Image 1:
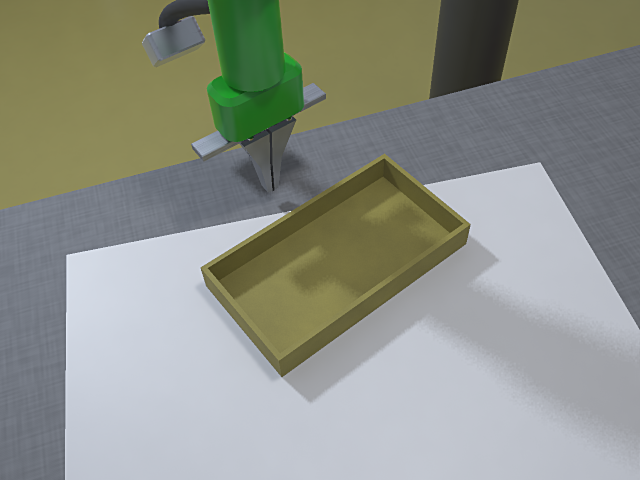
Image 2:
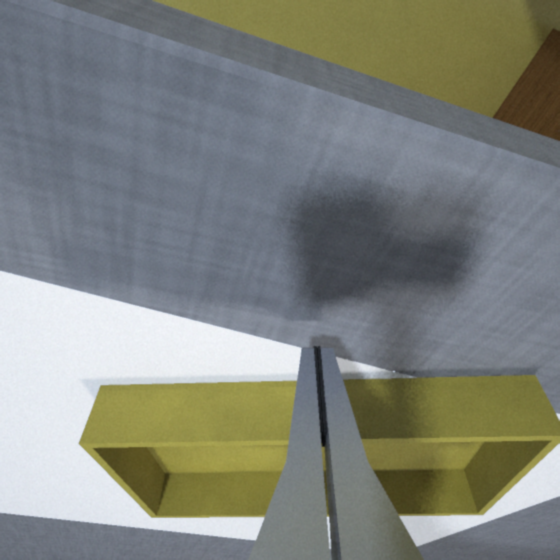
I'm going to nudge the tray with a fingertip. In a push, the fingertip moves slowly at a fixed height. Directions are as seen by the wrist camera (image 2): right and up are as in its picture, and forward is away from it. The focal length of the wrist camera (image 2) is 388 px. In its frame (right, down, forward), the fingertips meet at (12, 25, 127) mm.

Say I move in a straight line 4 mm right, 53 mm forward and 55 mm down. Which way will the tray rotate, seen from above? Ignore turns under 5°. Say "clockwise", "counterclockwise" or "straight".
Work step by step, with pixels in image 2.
The push goes from (316, 354) to (314, 450).
In image 2, it goes mostly down.
The center of mass is at (313, 446). Projected to the push's height, it's at (314, 462).
The push's line passes through the center of mass.
Pushing down, through the center of mass, slides it with almost no turn.
Answer: straight
